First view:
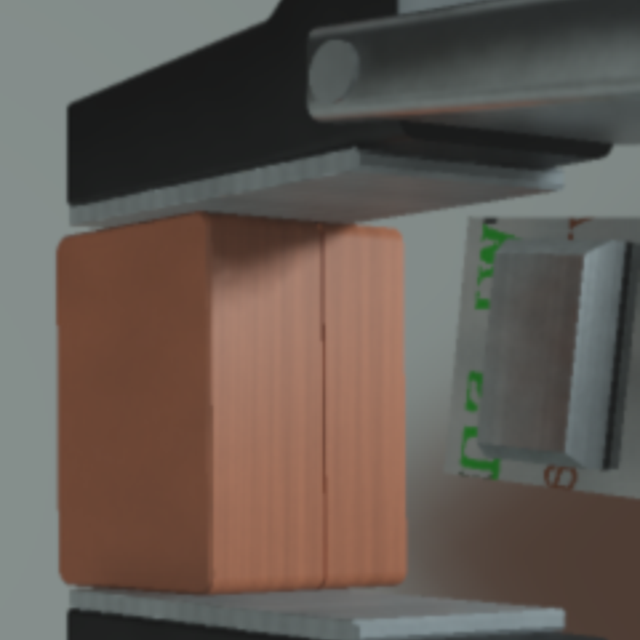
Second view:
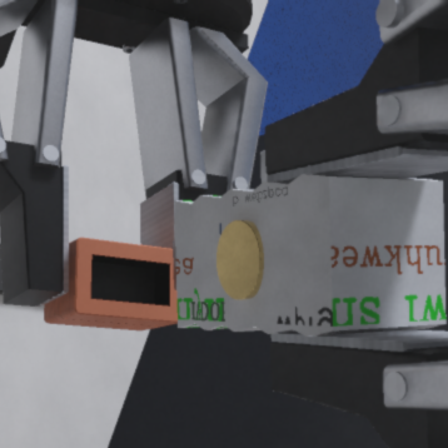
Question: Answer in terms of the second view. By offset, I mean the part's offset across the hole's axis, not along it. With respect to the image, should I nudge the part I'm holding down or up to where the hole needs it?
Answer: up
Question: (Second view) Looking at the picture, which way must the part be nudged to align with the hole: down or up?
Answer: Up
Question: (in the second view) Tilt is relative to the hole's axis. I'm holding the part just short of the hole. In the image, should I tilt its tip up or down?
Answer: Down
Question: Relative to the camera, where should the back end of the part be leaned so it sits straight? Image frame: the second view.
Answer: Away from the camera
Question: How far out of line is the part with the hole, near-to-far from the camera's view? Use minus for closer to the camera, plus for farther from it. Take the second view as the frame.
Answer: +6 mm
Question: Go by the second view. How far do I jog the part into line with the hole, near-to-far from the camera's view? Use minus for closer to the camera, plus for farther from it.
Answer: -6 mm
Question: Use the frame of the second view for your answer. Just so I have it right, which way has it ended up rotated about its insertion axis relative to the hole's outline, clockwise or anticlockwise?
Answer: Anticlockwise
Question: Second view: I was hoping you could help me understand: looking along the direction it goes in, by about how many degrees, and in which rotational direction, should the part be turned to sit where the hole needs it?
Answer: 7° clockwise
